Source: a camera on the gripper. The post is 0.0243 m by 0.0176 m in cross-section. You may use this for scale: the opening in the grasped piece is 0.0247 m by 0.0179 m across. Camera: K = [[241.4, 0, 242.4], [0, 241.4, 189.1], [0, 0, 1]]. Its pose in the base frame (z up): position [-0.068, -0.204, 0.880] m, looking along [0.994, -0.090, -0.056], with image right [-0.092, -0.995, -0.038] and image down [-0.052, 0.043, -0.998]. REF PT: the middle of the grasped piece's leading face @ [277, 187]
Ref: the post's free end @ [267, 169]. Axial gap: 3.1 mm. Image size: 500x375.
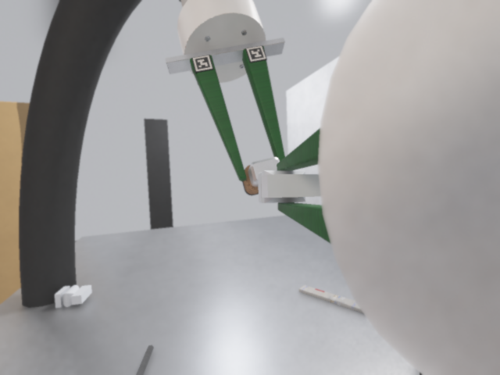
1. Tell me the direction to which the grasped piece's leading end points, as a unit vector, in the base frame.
[0.99, 0.09, -0.06]
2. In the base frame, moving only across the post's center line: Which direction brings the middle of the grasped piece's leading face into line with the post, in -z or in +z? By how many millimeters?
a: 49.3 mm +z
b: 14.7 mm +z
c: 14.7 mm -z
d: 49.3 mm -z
b
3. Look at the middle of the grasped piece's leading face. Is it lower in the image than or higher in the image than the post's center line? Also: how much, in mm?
14.7 mm lower
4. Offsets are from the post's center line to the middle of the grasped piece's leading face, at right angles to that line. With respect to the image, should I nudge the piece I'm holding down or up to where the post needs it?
up
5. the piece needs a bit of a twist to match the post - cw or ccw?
ccw
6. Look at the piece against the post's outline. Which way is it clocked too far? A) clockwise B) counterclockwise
A
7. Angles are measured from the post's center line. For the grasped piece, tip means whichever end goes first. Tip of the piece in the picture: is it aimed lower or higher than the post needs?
higher
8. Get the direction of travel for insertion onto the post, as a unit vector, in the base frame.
[0.98, 0.00, -0.22]
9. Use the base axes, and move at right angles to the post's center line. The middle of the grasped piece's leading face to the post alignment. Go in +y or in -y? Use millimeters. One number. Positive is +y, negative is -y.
+6.0
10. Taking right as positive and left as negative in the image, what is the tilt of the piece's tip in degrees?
-5°
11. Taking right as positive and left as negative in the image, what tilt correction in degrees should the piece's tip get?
5°
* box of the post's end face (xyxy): [252, 158, 281, 180]
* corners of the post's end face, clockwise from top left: [252, 164], [277, 158], [281, 174], [257, 180]
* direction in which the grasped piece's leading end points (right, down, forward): [-0.18, 0.02, 0.98]
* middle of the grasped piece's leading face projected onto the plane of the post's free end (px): [276, 188]
